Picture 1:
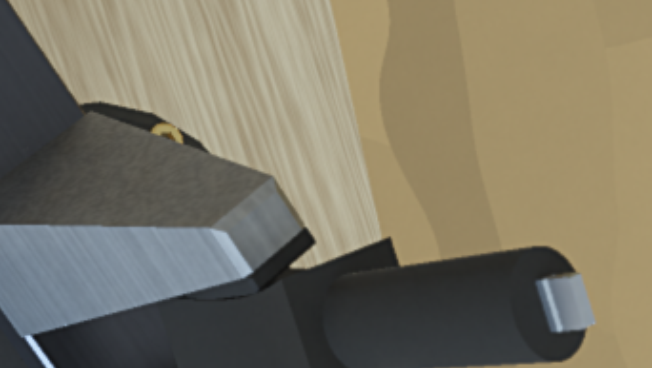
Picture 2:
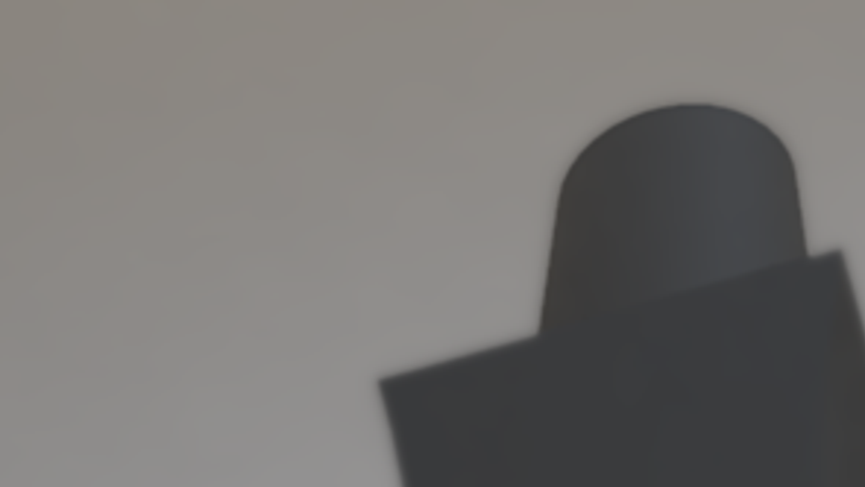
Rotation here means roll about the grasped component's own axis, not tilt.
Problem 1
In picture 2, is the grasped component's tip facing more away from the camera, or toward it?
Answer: Away
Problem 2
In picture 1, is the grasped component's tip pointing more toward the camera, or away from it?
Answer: Toward
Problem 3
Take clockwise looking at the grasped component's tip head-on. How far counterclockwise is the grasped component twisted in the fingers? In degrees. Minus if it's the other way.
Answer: -17
